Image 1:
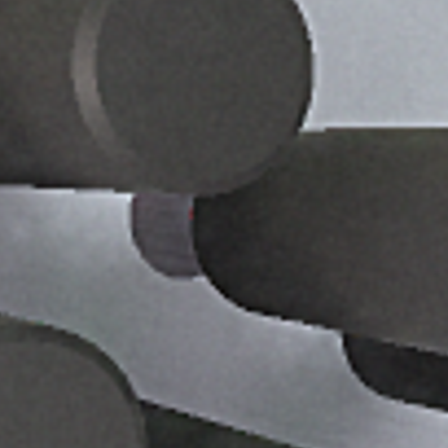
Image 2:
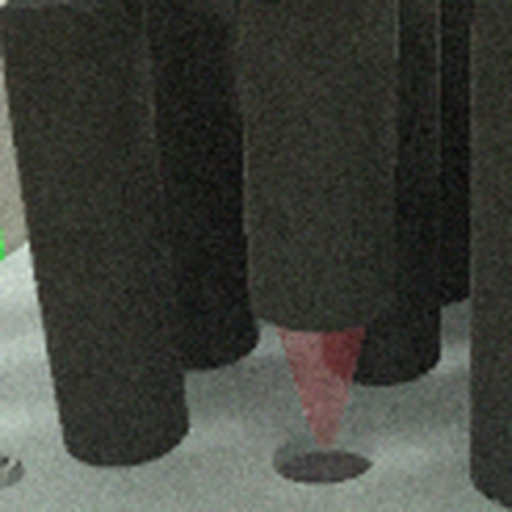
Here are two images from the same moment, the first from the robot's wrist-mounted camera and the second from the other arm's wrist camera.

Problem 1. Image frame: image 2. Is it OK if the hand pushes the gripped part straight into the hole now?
Yes. It's lined up and straight, so push it straight in.
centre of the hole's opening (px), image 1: (192, 215)
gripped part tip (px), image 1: (199, 214)
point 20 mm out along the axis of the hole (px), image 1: (282, 222)
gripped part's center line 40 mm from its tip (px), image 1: (389, 233)
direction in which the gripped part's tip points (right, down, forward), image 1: [-0.53, -0.01, 0.85]
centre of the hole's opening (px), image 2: (324, 457)
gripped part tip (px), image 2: (324, 443)
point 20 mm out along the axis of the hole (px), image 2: (315, 309)
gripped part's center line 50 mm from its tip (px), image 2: (319, 39)
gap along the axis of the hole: 2.1 mm
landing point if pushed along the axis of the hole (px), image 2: (325, 457)
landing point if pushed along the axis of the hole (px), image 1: (191, 214)
